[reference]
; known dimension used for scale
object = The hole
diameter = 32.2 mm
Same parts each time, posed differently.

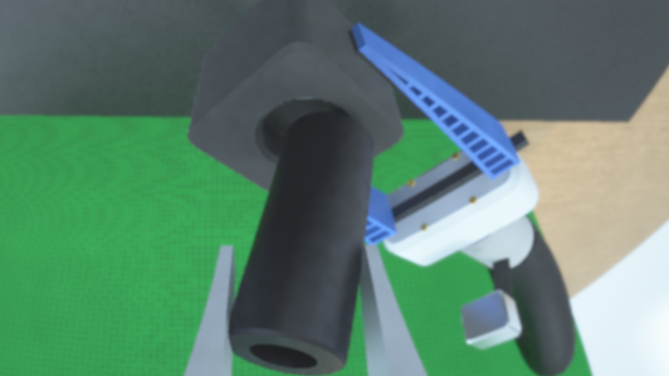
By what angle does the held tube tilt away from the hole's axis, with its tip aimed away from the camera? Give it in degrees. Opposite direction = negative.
2
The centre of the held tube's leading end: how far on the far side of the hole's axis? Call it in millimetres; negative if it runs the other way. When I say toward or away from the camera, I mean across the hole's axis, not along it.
1
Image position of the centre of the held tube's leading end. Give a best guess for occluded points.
(329, 146)
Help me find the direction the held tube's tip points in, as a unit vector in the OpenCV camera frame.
[0.23, -0.65, 0.73]

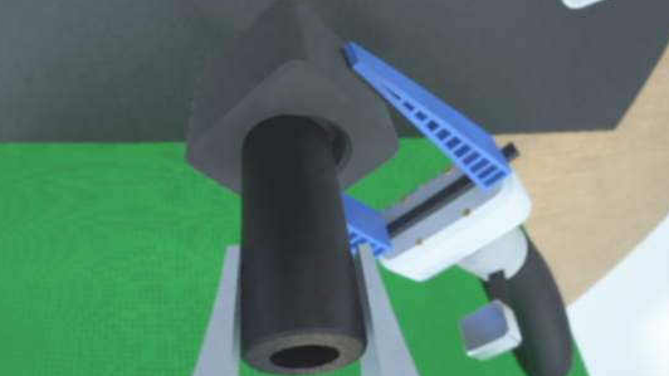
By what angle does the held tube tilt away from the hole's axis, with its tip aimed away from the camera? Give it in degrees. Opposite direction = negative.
0
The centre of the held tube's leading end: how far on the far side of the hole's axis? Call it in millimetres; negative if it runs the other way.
-3
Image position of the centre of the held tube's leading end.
(286, 149)
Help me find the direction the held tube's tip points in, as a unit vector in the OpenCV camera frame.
[-0.04, -0.62, 0.78]
